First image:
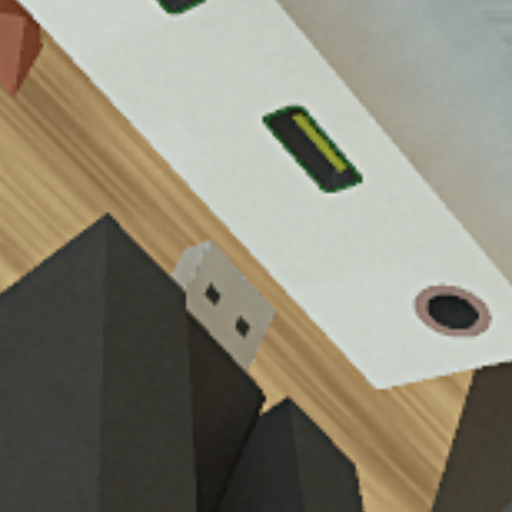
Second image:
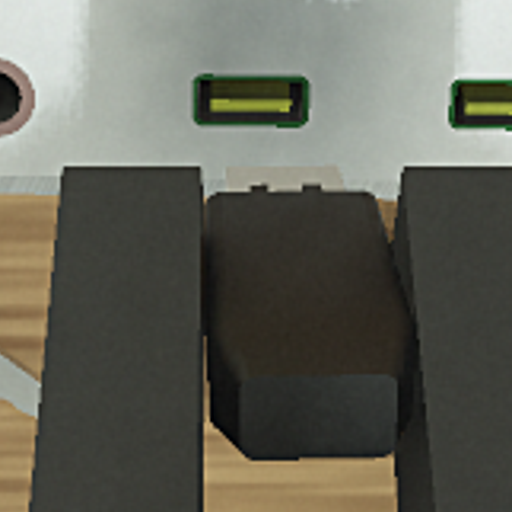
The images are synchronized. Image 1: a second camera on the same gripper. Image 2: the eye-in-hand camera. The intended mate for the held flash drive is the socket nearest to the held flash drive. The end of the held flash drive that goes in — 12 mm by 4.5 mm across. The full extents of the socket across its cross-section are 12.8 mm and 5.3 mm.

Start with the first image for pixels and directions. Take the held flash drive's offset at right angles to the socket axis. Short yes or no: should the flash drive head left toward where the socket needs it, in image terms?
No
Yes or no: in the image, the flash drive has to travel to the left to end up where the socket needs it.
No
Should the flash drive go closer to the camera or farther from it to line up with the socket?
Farther
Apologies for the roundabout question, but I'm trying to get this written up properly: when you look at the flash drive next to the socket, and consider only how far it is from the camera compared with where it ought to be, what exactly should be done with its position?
Move it farther from the camera
